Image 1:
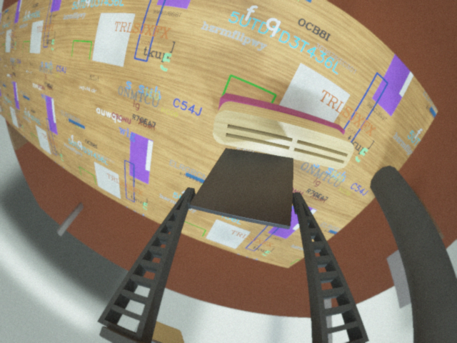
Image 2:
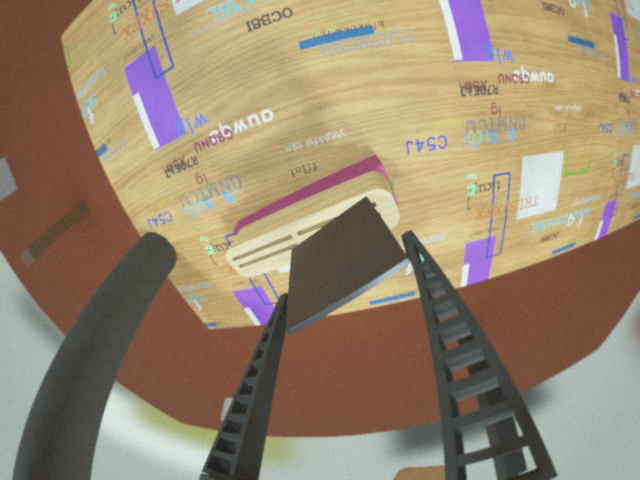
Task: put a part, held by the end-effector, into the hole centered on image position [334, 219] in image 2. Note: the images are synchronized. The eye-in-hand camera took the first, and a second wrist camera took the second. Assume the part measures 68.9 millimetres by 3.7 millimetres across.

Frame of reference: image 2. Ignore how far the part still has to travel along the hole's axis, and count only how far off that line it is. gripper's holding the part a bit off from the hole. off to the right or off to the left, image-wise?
to the left

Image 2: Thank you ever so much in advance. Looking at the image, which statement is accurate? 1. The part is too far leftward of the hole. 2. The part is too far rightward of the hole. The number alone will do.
1

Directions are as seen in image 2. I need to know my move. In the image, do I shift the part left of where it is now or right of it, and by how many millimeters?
Right of it, 4.1 mm

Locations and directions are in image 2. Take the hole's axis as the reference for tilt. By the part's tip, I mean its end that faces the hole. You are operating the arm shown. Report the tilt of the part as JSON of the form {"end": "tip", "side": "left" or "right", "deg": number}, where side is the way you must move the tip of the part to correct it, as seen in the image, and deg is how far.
{"end": "tip", "side": "right", "deg": 8}

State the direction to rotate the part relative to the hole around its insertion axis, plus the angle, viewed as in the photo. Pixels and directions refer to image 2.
clockwise, 10°

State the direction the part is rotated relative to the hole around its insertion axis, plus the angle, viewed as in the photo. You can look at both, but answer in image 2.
counterclockwise, 10°

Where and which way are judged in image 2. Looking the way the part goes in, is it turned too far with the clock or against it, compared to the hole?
Against it

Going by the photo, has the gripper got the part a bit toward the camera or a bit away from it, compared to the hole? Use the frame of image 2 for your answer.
A bit toward the camera, 4.7 mm.

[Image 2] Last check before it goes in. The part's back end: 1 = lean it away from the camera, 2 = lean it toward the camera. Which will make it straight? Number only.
1
